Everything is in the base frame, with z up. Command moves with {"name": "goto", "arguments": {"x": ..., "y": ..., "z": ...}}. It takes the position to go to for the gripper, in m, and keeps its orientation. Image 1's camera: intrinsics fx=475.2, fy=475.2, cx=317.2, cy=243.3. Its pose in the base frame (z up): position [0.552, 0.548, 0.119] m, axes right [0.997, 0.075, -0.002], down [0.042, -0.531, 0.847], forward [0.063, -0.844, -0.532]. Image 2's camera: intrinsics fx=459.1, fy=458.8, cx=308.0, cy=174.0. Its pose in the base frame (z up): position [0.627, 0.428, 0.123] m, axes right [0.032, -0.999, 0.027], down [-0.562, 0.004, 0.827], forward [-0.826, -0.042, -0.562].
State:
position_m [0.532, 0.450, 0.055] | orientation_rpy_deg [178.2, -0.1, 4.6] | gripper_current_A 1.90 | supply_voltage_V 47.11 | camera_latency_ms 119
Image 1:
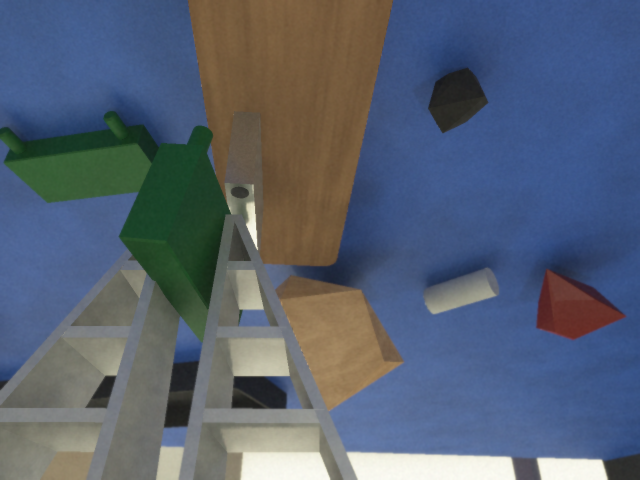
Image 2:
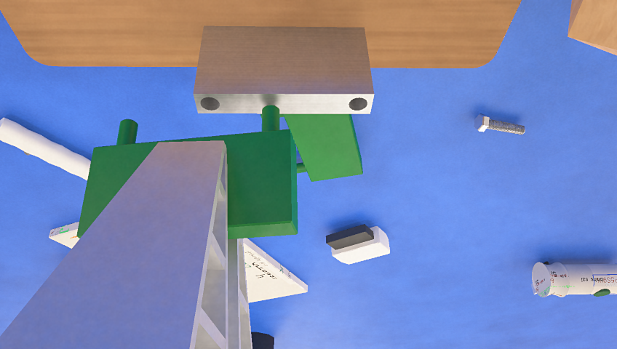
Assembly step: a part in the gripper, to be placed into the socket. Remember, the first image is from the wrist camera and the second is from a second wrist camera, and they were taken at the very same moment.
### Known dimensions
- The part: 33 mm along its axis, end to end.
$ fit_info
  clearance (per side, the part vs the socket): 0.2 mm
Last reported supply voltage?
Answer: 47.11 V
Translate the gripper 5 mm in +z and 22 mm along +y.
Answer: {"name": "goto", "arguments": {"x": 0.532, "y": 0.472, "z": 0.060}}
